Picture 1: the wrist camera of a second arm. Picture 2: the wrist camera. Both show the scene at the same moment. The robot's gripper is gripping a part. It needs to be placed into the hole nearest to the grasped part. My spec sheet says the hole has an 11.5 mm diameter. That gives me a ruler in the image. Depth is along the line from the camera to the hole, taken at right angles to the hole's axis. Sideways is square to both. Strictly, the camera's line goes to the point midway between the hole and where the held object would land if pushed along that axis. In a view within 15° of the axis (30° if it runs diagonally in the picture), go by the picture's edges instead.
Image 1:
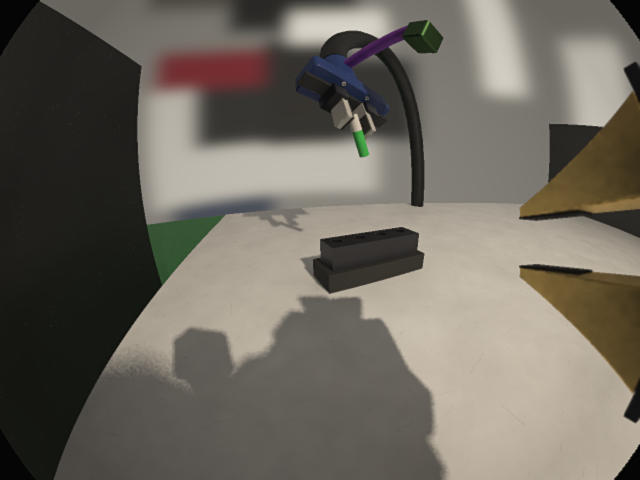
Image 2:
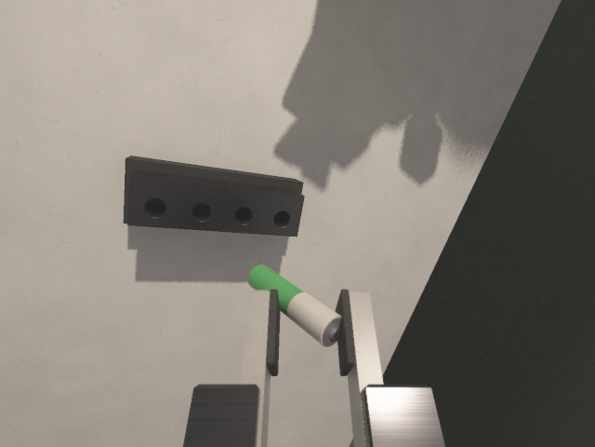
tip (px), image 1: (364, 156)
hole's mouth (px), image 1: (360, 236)
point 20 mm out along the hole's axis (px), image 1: (360, 218)
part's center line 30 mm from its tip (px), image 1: (356, 128)
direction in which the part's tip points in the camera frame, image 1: [0.32, 0.83, 0.46]
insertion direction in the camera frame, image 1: [0.02, 0.95, 0.32]
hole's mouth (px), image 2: (244, 216)
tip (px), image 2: (258, 276)
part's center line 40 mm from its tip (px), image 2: (324, 325)
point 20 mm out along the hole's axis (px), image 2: (249, 224)
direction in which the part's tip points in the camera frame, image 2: [-0.62, -0.26, 0.74]
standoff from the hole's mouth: 84 mm
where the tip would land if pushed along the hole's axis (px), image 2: (233, 220)
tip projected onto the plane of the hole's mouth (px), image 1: (363, 235)
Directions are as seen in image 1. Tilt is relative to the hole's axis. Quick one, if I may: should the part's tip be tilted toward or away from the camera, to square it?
Toward
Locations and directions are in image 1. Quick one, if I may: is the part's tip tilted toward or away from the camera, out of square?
Away
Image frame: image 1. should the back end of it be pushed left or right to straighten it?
right
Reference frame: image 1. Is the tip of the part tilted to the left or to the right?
The tip is tilted to the right.
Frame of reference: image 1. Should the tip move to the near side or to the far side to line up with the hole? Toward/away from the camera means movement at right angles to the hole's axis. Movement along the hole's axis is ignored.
near side
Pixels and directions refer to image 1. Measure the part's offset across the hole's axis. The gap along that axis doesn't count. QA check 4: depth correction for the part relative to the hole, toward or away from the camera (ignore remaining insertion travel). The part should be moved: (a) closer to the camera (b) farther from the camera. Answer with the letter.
a
